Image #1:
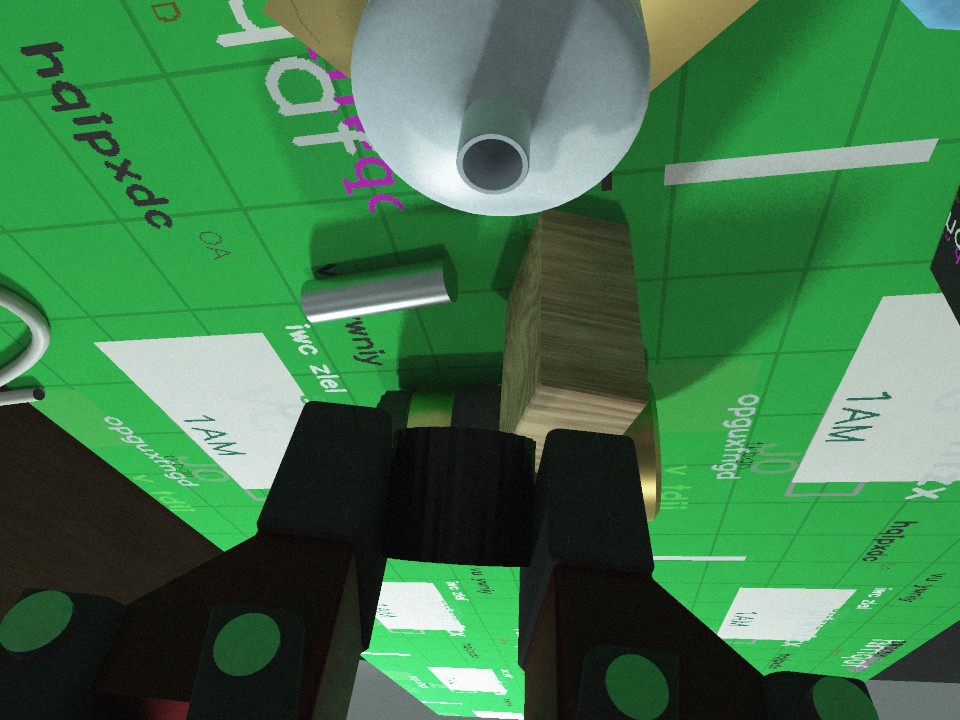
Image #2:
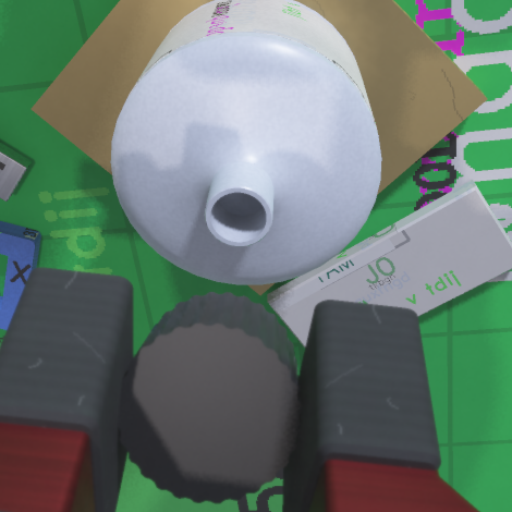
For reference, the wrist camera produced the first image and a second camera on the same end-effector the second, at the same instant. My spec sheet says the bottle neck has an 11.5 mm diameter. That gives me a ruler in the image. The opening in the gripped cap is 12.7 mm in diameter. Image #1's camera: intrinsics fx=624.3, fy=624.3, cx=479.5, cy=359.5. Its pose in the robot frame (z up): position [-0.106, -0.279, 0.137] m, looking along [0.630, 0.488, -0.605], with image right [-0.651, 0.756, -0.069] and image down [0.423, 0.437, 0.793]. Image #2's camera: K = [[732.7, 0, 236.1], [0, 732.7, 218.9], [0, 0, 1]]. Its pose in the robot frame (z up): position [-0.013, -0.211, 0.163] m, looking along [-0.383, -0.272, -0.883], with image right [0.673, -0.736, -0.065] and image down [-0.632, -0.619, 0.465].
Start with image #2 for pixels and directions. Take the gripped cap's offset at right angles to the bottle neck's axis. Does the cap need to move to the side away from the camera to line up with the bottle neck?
Yes

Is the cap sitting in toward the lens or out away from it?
in

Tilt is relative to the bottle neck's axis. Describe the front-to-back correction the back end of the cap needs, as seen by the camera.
Leaning away from the camera

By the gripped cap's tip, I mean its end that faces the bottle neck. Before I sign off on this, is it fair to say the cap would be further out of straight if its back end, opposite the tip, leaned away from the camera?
No
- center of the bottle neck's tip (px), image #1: (492, 165)
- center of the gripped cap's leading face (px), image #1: (464, 438)
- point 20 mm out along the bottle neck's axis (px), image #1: (484, 254)
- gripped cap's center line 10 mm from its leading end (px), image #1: (458, 526)
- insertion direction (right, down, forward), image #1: [0.07, -0.79, 0.60]
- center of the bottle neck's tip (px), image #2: (238, 217)
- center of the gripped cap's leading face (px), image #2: (219, 368)
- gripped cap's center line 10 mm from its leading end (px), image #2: (211, 400)
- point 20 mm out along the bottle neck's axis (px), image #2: (229, 282)
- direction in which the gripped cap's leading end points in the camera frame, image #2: [0.05, -0.10, 0.99]
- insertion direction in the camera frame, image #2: [0.06, -0.47, 0.88]
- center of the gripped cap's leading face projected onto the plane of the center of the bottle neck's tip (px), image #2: (243, 188)
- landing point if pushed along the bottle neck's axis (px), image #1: (488, 194)
